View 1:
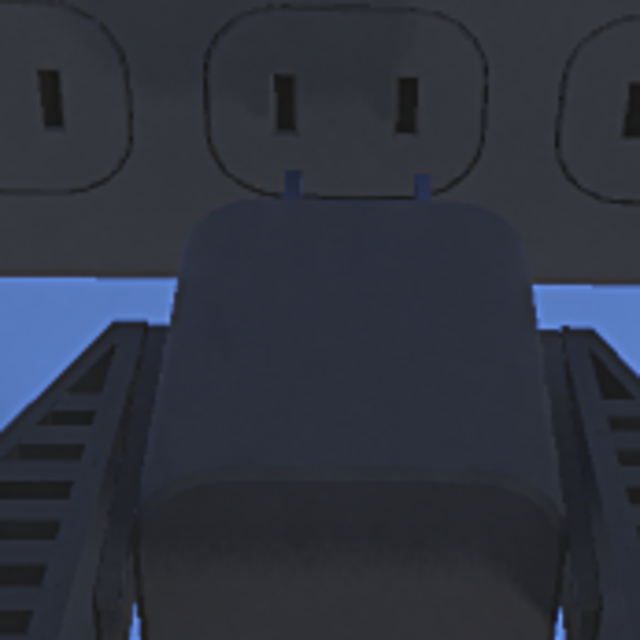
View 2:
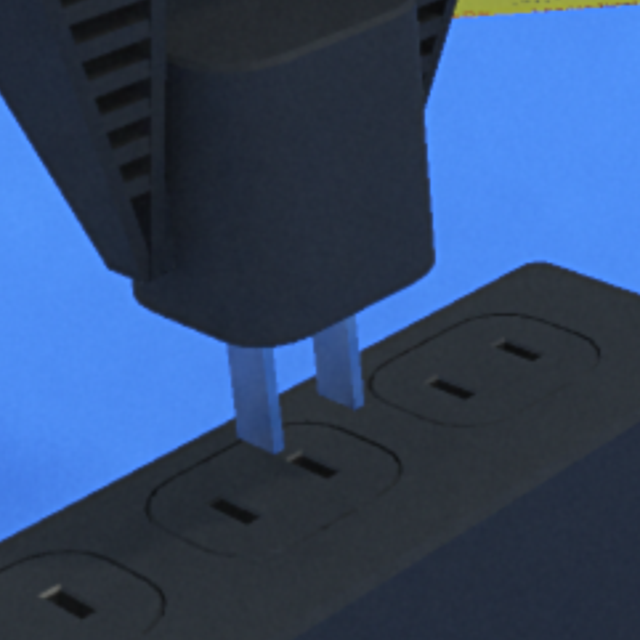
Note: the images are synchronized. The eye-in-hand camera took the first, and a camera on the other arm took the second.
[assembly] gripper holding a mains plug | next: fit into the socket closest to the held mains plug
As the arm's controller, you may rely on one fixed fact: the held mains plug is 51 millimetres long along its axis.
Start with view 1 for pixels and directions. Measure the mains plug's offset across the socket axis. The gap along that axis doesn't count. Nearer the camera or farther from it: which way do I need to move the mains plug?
Nearer the camera.
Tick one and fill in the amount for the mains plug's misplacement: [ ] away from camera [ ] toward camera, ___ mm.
Away from camera, 4.6 mm
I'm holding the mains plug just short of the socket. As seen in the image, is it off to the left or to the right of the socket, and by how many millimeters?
To the right, 1.4 mm
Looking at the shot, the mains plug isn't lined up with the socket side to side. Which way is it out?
Right
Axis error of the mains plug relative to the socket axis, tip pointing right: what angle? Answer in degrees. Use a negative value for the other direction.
0
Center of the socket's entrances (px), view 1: (346, 106)
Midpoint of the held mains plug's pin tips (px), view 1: (357, 196)
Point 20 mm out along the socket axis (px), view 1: (342, 219)
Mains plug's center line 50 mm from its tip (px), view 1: (349, 593)
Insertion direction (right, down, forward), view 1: [-0.03, -0.54, 0.84]
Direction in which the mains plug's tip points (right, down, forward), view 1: [-0.03, -0.54, 0.84]
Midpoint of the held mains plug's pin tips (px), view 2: (301, 423)
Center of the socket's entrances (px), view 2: (274, 486)
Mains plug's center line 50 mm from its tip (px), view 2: (258, 19)
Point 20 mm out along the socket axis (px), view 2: (257, 338)
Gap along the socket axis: 9.6 mm
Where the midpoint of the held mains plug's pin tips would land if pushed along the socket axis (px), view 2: (309, 493)
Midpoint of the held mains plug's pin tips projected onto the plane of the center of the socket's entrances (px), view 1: (358, 144)
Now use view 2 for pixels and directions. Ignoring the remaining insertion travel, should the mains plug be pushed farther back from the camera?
Yes.
